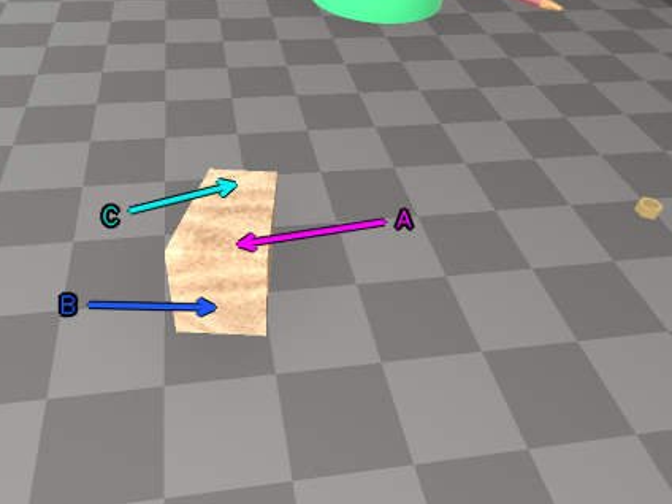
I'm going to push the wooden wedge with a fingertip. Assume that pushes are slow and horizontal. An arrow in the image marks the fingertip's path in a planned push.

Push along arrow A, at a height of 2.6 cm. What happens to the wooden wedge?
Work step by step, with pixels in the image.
The push goes from [383, 222] to [240, 244].
In the image, it goes mostly left.
The center of mass is at [229, 242]. Projected to the push's height, it's at [228, 219].
The push's line passes below the center of mass.
Pushing left, below the center of mass, turns it clockwise.
Answer: It slides, and turns clockwise by about 25° (seen from above).
